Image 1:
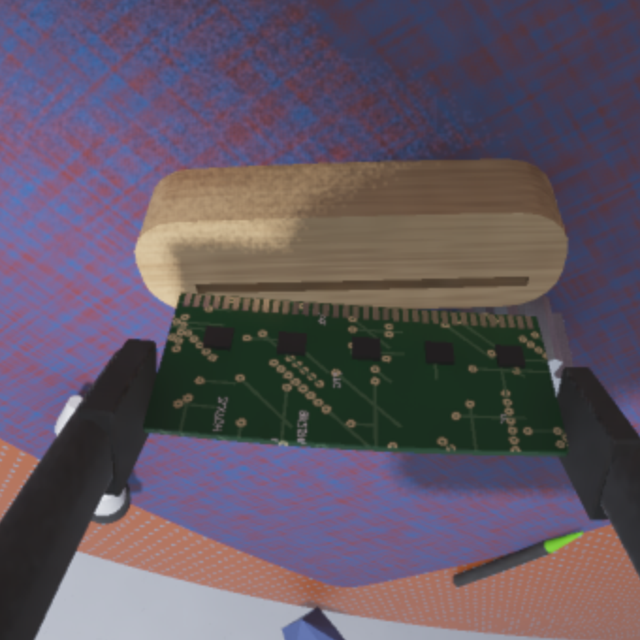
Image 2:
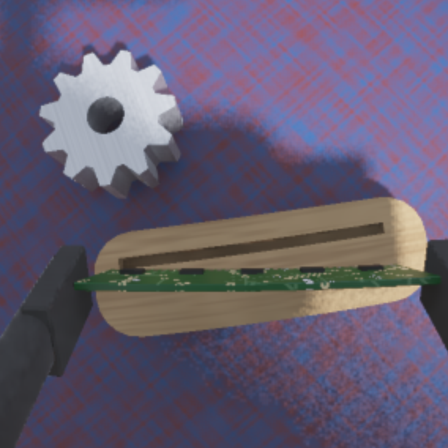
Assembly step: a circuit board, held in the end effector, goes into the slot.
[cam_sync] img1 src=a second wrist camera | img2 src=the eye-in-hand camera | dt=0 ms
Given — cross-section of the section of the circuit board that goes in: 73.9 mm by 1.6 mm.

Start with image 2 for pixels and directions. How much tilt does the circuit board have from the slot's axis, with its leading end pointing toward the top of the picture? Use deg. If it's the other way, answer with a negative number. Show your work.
Leading end at (255, 271)
30 mm back along its center line: (258, 284)
If it were straight, that would be at (255, 265)
The difference has a component of 19.2 px toward the bottom of the picture
At about 4.92 px/mm, that's 19.2 / 4.92 = 3.9 mm
Its tail end leans asin(3.9 / 30) = 7° that way, so its leading end points toward the top of the picture
So: 7
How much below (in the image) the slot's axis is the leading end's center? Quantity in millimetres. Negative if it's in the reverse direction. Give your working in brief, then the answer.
Leading end at (255, 271), slot at (251, 247)
Gap along the axis ≈ 12.4 mm
Pushed straight in, it lands at (254, 273)
Its miss has a component of 26.1 px toward the bottom of the picture
Scale that way ≈ 3.6 px/mm
Offset = 26.1 / 3.6 = 7.2 mm
So: 7.2
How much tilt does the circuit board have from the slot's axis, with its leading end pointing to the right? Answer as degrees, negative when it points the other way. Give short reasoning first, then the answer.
Leading end at (255, 271)
30 mm back along its center line: (258, 284)
If it were straight, that would be at (255, 265)
The difference has a component of 2.6 px to the right
At about 4.96 px/mm, that's 2.6 / 4.96 = 0.5 mm
Its tail end leans asin(0.5 / 30) = 1° that way, so its leading end points to the left
So: -1
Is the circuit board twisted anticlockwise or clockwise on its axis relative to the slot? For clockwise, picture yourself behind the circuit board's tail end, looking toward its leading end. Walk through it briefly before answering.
Across its leading end, its midline runs from (117, 271) to (391, 267)
Matched to the slot, that would run from (119, 288) to (390, 251)
So it's rolled about 7° clockwise
So: Clockwise
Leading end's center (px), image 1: (360, 307)
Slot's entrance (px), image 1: (361, 285)
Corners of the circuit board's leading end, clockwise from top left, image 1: (187, 292), (529, 315), (527, 320), (188, 298)
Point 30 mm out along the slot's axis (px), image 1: (361, 400)
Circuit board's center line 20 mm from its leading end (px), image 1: (360, 383)
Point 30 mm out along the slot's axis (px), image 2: (251, 236)
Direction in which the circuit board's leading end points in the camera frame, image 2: [0.00, 0.09, 1.00]
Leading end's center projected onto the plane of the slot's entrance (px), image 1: (360, 263)
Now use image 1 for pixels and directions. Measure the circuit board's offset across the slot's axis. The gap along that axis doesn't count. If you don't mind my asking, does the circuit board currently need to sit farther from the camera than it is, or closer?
farther
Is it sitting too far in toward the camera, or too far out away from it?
Too far in toward the camera
